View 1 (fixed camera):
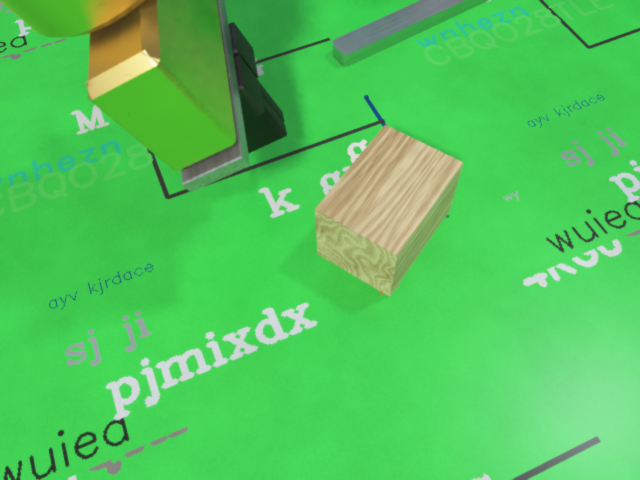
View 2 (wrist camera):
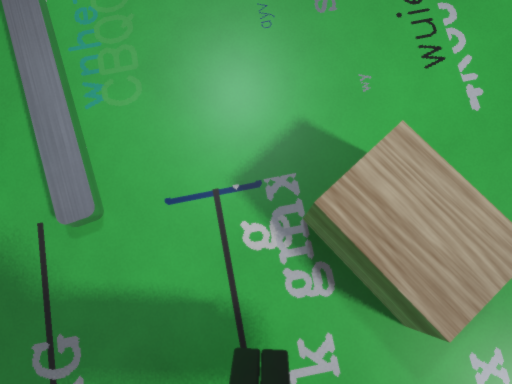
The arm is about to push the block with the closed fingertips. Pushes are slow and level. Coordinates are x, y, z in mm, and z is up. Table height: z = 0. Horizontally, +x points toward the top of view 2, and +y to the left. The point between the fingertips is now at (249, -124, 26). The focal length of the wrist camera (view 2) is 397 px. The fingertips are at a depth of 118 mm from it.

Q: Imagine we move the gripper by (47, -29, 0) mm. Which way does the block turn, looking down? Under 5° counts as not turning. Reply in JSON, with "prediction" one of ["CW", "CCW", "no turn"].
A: {"prediction": "CW"}
